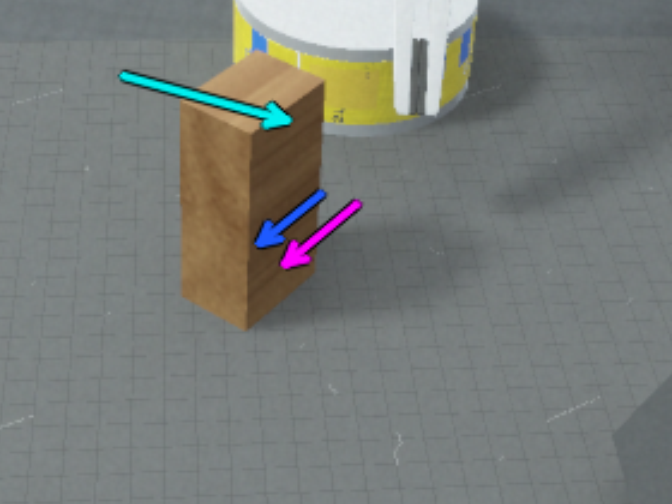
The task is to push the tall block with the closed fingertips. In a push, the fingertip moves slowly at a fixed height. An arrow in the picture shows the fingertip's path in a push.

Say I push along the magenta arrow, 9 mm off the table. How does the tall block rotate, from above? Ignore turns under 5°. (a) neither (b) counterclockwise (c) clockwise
c
